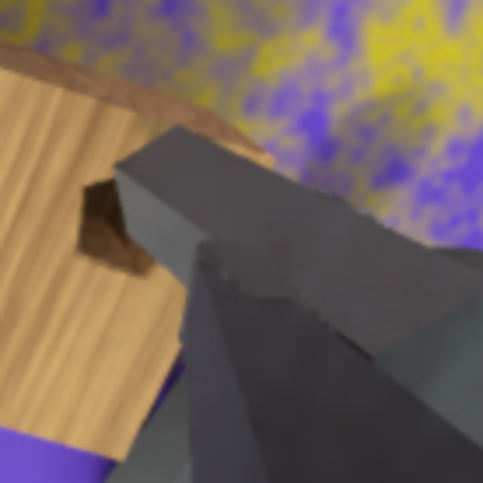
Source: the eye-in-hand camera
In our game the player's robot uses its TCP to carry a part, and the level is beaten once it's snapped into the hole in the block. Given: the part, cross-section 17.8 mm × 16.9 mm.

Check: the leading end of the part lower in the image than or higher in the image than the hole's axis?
Higher
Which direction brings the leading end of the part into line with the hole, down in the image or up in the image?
Down
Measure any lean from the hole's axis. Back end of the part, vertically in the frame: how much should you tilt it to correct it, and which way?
6.5°, down
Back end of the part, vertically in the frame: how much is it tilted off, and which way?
6.5°, up
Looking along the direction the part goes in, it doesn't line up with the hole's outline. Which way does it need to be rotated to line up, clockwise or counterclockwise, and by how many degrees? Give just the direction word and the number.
clockwise 16.1
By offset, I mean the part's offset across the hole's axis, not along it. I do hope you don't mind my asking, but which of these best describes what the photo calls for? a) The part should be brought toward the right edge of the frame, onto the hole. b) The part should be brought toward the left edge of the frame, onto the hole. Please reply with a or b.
b
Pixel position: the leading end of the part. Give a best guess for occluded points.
(169, 186)
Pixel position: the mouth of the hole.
(132, 221)
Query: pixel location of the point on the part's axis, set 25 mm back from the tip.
(230, 227)
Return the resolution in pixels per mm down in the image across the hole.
6.0
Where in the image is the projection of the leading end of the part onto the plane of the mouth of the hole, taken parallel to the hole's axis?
(156, 172)
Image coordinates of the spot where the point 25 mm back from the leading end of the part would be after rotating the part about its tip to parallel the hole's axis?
(228, 248)
